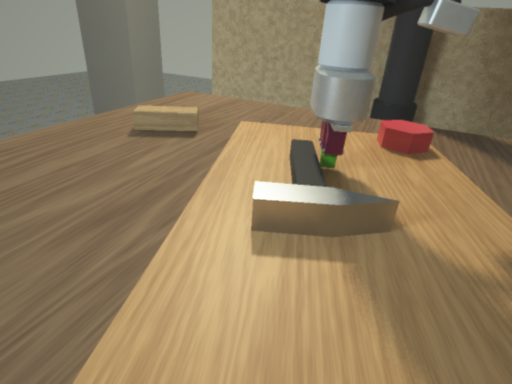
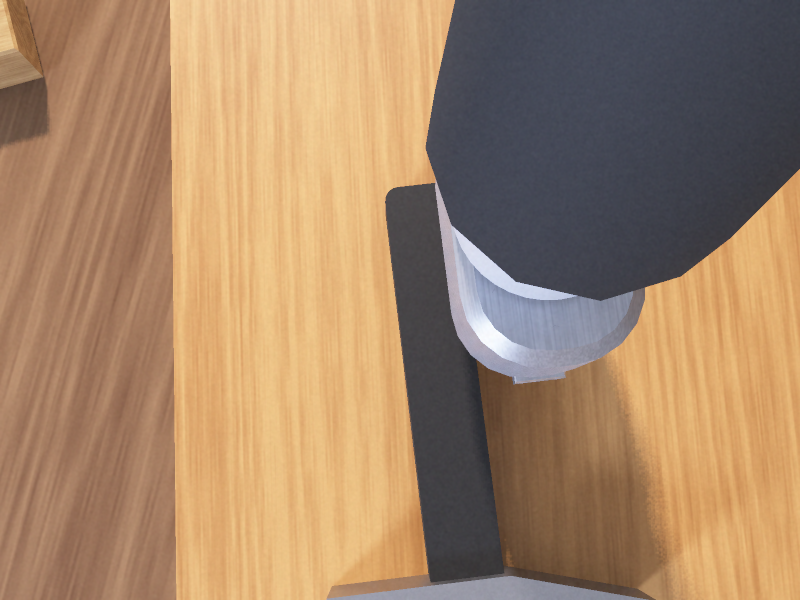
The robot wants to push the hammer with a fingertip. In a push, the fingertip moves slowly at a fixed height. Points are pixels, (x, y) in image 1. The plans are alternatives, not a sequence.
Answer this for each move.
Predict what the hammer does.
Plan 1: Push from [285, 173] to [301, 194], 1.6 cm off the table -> It slides, and turns clockwise by about 15° (seen from above).
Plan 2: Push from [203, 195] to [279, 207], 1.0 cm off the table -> It slides along with almost no turn.
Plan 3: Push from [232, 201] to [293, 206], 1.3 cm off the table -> It slides along with almost no turn.
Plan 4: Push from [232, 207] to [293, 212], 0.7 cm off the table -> It slides along with almost no turn.
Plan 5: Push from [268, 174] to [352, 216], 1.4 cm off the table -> It slides, and turns clockwise by about 65° (seen from above).
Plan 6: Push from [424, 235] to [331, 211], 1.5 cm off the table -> It slides, and turns counterclockwise by about 25° (seen from above).
